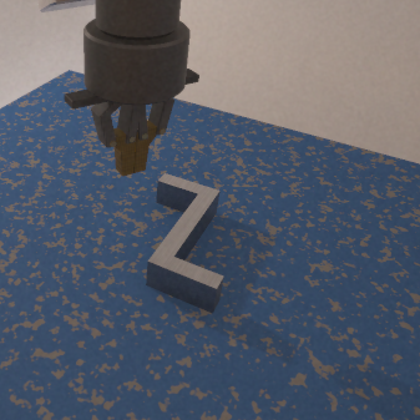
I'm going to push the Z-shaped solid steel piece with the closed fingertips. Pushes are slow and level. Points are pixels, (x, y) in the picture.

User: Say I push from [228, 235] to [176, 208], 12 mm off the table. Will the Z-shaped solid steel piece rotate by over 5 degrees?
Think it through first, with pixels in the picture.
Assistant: In the picture, it goes mostly left.
The center of mass is at [185, 234].
The push's line passes above the center of mass.
Pushing left, above the center of mass, turns it counterclockwise.
Answer: Yes
